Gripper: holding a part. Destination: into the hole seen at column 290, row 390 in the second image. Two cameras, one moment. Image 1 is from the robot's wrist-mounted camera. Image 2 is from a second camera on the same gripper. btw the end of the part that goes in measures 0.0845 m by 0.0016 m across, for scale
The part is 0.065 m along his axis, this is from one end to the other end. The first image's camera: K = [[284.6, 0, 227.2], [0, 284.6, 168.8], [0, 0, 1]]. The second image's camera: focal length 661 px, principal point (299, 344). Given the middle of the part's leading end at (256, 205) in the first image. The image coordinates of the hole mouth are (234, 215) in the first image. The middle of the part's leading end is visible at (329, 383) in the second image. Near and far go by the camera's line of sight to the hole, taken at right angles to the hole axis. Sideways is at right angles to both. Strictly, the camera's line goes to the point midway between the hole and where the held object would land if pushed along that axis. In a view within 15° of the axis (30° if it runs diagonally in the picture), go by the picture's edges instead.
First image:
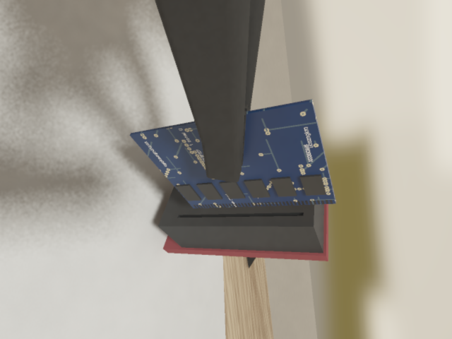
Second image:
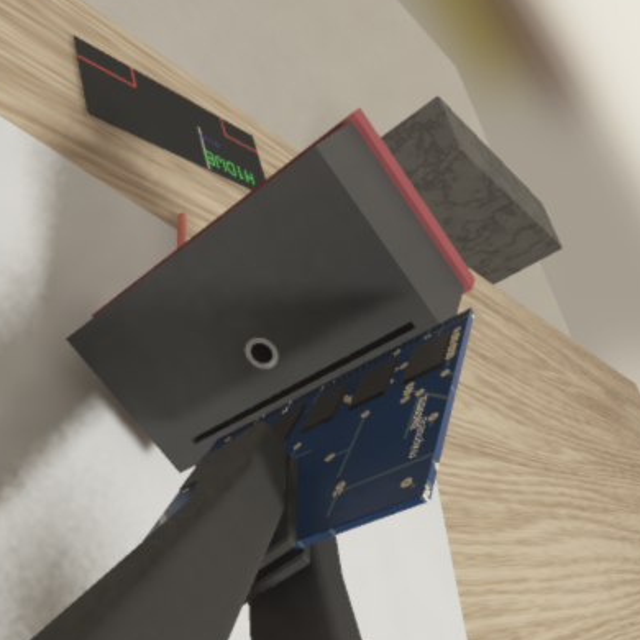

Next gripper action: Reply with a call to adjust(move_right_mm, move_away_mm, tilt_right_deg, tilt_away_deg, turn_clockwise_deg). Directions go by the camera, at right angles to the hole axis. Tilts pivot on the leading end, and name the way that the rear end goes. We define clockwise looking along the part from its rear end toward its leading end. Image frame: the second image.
adjust(-8.3, 16.7, 0, 0, 0)
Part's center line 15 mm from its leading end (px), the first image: (248, 190)
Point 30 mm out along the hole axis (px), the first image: (214, 187)
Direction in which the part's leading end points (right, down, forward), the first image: [0.39, 0.63, 0.68]
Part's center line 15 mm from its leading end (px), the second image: (312, 415)
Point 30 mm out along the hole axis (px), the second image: (250, 452)
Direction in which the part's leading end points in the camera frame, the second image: [0.32, -0.46, 0.83]
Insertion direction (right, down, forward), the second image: [0.32, -0.46, 0.83]
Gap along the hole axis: 10.7 mm
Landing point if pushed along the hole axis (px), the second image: (340, 363)
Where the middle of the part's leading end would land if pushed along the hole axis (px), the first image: (262, 215)
